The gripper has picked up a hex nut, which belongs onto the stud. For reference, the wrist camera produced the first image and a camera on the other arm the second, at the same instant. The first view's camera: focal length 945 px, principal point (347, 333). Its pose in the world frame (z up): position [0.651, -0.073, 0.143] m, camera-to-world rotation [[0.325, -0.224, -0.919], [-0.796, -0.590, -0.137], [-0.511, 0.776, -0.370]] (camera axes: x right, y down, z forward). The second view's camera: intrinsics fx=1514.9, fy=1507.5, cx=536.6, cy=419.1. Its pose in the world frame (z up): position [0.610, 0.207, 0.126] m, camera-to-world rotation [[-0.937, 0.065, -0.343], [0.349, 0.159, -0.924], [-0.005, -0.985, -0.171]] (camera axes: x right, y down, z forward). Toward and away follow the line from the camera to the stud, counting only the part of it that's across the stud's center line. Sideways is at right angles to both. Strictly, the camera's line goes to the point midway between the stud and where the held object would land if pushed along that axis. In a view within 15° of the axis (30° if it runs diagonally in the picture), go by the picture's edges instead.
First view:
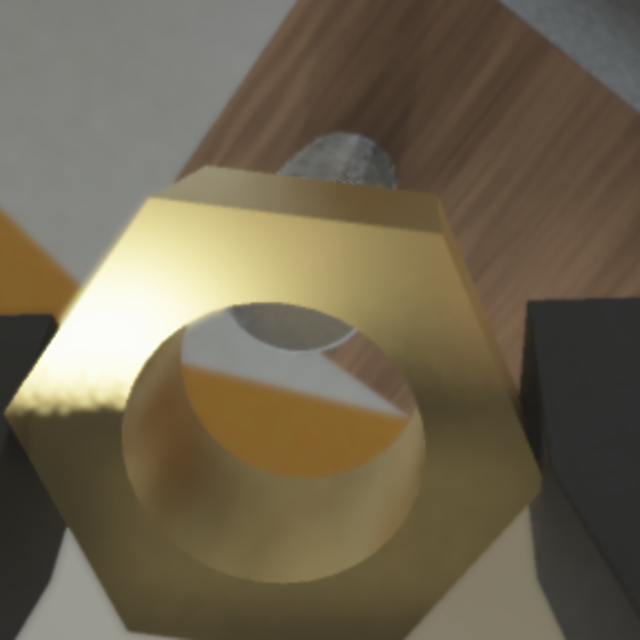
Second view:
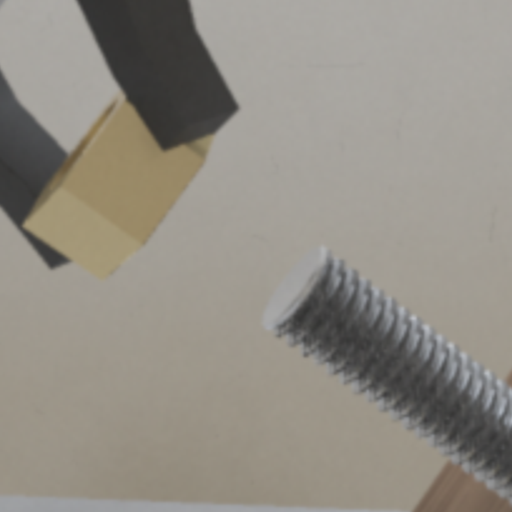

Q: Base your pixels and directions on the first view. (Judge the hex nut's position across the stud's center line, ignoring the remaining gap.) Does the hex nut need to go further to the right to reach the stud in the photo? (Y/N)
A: N
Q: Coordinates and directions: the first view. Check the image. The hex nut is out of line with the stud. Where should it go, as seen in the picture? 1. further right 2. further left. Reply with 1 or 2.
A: 2
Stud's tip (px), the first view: (296, 275)
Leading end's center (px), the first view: (301, 367)
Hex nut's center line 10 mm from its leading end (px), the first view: (285, 410)
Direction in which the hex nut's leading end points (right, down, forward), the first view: [0.07, -0.29, 0.95]
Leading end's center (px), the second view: (162, 201)
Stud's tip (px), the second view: (291, 285)
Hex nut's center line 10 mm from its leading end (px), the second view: (116, 167)
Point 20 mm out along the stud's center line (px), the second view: (205, 222)
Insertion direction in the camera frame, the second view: [0.74, 0.55, 0.39]
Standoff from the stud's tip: 28.0 mm
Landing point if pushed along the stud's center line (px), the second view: (283, 289)
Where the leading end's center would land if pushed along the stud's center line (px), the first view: (330, 287)
